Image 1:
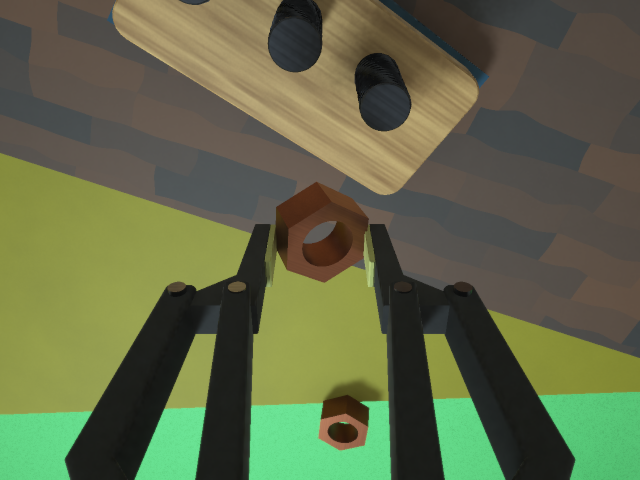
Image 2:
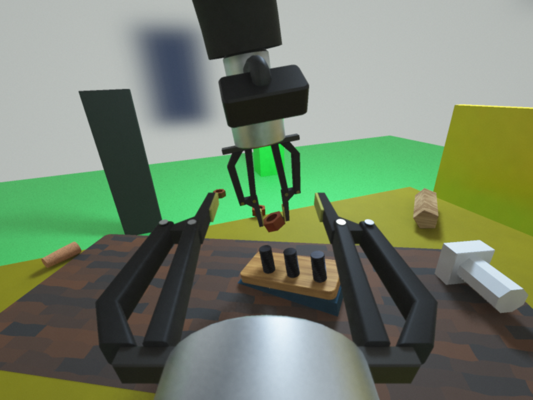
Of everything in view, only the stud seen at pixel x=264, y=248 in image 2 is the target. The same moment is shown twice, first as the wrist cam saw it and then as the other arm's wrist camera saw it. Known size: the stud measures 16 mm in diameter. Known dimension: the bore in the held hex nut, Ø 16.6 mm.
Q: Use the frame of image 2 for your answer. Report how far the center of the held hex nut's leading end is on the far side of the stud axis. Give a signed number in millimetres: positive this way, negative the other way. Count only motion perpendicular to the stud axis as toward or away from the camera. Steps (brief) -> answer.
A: Image 2: leading end at [276, 225], stud at [264, 248]
Image 1: leading end at [313, 222], stud at [385, 108]
Let g be the gap along the axis, d the offset away from image 2's camera, and s the offset to the right in image 2
s ≈ 19.9 mm
In image 2 it looks 26.3 mm out along the axis: 0.86 g + 0.51 d - 0.02 s = 26.3
In image 1 it looks 27.6 mm out along the axis: 0.37 g + 0.86 d - 0.35 s = 27.6
Solving: g = 9.7 mm, d = 36.0 mm
Final answer: 36.0
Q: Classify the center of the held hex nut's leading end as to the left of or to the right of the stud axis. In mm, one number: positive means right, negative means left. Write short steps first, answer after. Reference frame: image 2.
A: Leading end at [276, 225], stud at [264, 248]
Gap along the axis ≈ 9.4 mm
Pushed straight on, it lands at [277, 231]
Its miss has a component of 15.4 px right
Scale that way ≈ 0.77 px/mm
Offset = 15.4 / 0.77 = 20.0 mm
Final answer: 20.0
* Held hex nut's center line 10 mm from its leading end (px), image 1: [323, 238]
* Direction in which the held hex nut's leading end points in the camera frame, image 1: [-0.34, -0.53, 0.78]
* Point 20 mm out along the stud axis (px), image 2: [262, 233]
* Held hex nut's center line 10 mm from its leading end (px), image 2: [272, 219]
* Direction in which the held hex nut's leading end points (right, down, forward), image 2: [0.49, 0.80, 0.36]
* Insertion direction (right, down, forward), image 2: [0.17, 0.92, 0.35]
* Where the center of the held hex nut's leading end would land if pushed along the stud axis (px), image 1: [313, 207]
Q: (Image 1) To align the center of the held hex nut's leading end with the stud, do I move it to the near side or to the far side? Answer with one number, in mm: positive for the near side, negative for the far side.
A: 32.1
